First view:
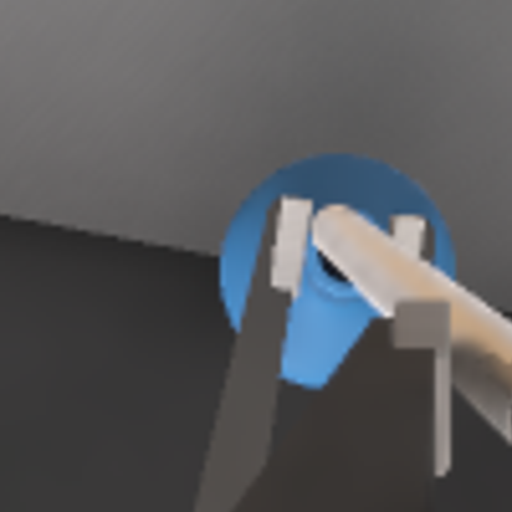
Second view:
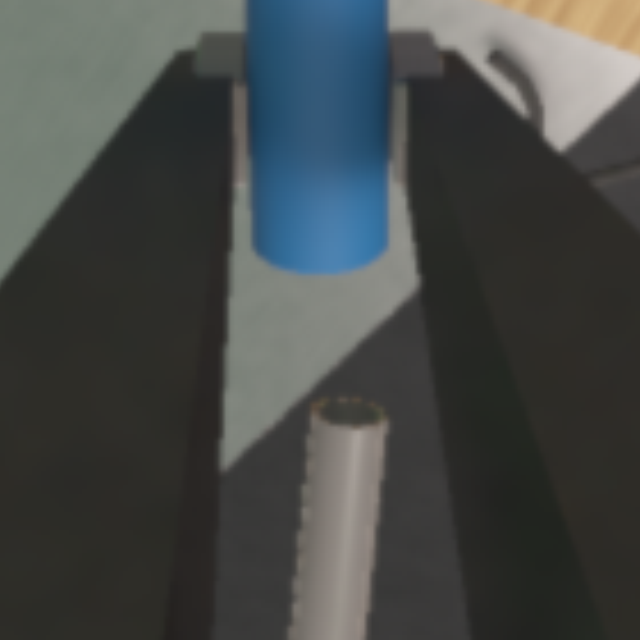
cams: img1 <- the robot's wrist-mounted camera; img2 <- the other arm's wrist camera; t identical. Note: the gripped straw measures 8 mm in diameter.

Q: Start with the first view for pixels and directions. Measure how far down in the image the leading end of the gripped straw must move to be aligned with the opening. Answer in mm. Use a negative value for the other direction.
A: 2
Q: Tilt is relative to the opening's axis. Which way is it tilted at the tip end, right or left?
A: left
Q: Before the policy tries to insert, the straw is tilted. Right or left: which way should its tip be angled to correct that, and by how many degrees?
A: Right, 5 degrees
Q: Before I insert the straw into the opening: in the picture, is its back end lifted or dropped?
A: Dropped
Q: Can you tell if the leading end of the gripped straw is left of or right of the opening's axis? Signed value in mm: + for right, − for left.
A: -3
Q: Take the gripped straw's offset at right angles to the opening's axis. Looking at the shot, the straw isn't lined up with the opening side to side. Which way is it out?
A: Left
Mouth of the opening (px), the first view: (348, 252)
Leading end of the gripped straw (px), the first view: (337, 230)
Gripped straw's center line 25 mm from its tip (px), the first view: (358, 248)
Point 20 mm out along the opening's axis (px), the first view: (354, 243)
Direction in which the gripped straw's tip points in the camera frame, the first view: [-0.20, -0.10, 0.97]
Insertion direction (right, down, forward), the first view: [-0.12, 0.08, 0.99]
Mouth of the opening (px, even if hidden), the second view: (320, 244)
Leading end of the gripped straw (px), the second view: (349, 413)
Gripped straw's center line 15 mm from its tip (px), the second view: (336, 545)
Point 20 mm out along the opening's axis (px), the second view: (322, 415)
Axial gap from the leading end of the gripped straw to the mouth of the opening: 21 mm
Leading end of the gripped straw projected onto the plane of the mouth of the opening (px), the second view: (348, 237)
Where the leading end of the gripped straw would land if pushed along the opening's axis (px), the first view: (332, 241)
